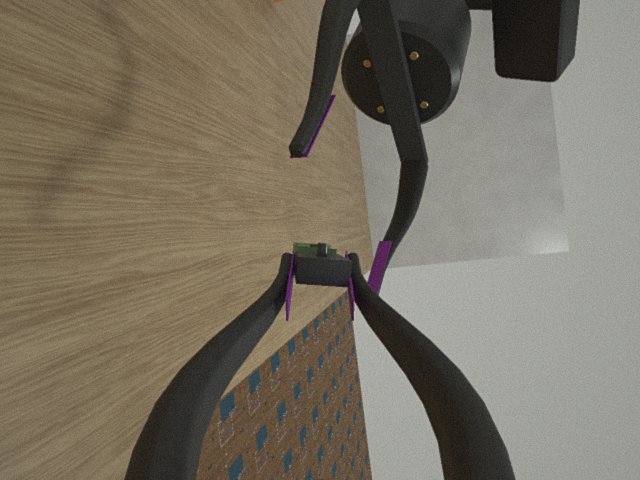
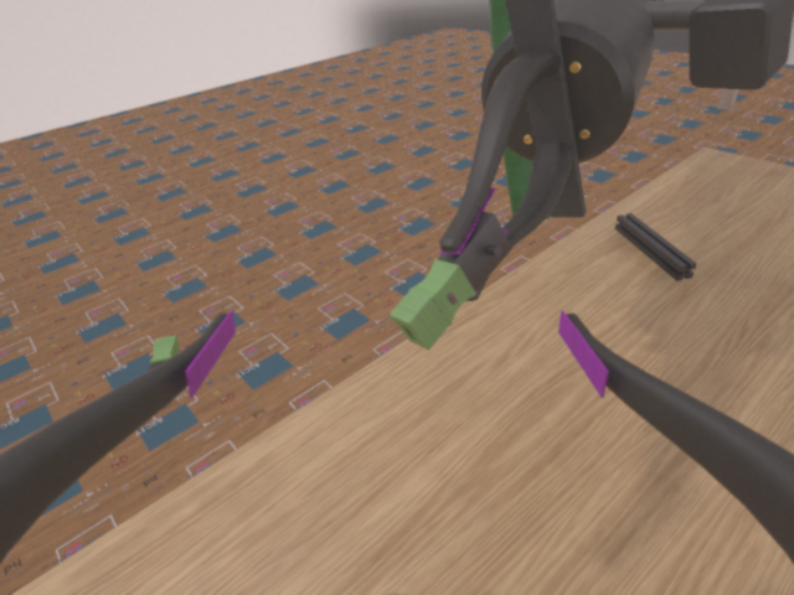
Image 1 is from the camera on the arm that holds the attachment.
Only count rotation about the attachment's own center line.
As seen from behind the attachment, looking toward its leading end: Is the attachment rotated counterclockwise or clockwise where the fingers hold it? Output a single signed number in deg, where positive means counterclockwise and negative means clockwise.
-5
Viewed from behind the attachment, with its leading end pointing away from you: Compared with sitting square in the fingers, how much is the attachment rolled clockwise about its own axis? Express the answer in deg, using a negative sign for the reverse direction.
5
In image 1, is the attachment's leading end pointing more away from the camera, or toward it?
away
